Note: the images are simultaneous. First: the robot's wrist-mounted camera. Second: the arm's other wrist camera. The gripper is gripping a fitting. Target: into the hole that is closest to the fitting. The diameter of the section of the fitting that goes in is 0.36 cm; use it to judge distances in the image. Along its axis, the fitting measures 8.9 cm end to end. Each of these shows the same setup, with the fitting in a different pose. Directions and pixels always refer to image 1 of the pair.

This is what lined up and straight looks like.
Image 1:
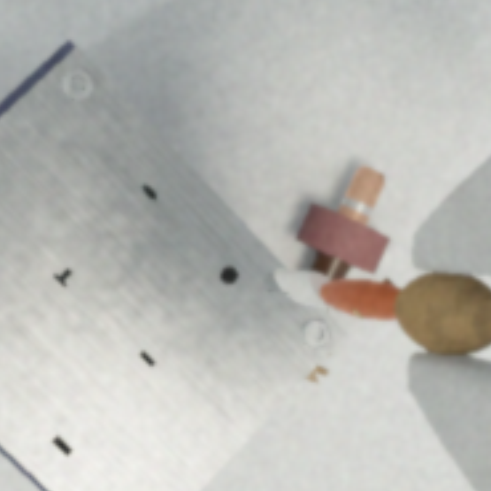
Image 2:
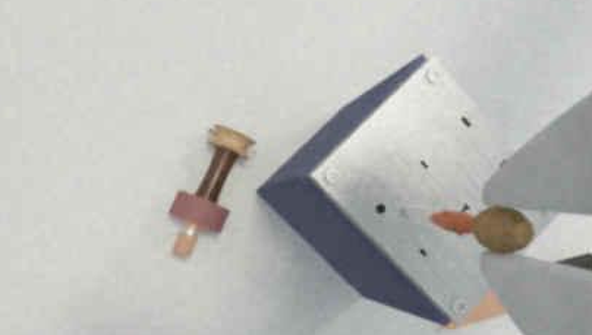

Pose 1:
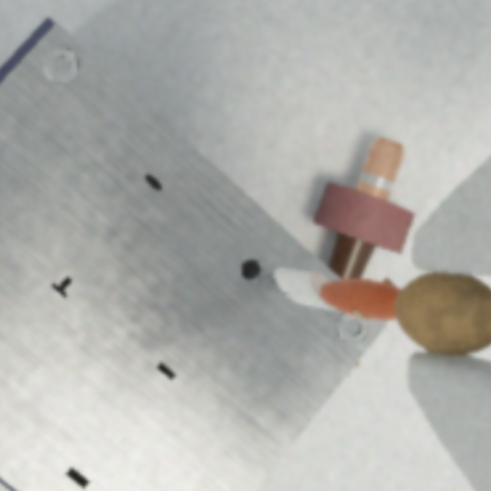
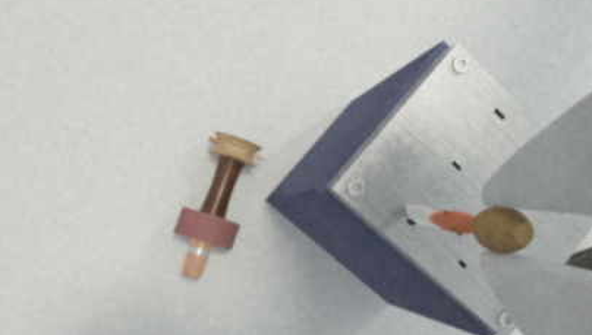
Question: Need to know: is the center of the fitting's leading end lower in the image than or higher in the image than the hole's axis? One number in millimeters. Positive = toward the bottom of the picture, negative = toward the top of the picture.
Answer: +2.0
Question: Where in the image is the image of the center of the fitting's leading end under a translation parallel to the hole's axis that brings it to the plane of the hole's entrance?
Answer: [269, 282]

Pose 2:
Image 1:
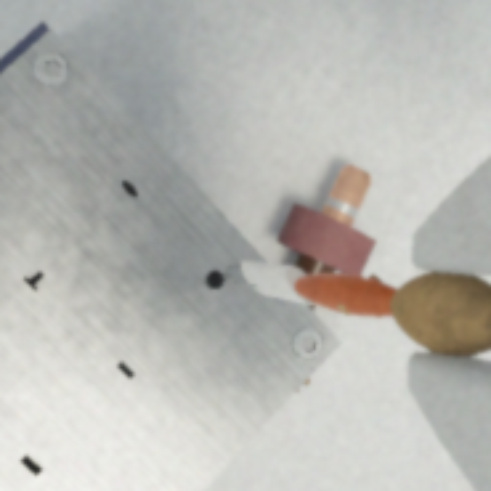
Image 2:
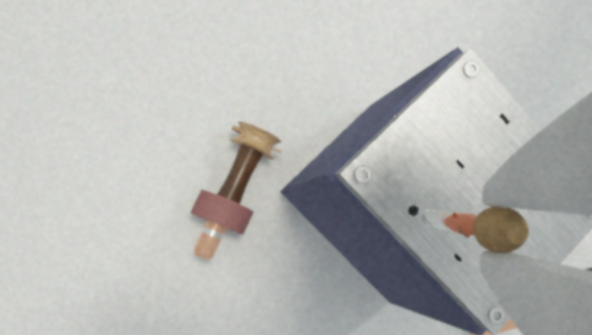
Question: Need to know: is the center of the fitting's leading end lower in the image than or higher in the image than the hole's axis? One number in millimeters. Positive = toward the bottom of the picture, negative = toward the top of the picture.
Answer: -1.7
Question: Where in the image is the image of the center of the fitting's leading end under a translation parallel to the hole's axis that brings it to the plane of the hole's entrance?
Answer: [213, 270]
